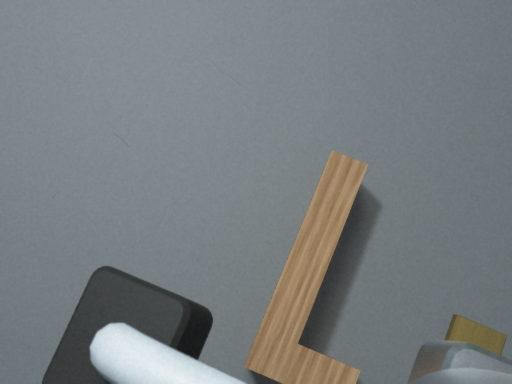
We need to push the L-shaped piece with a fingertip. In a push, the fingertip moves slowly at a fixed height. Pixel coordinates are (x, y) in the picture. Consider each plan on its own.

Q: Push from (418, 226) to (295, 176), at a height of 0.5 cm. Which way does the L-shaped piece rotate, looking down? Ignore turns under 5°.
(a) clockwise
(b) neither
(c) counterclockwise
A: c

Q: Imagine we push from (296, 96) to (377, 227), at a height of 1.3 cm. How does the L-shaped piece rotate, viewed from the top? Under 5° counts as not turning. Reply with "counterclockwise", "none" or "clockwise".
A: clockwise

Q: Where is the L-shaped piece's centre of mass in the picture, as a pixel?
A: (308, 288)

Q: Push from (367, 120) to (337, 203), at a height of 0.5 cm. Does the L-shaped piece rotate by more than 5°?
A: No

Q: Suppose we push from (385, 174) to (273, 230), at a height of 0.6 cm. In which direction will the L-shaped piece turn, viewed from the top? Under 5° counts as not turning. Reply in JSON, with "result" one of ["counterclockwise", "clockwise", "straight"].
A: {"result": "counterclockwise"}
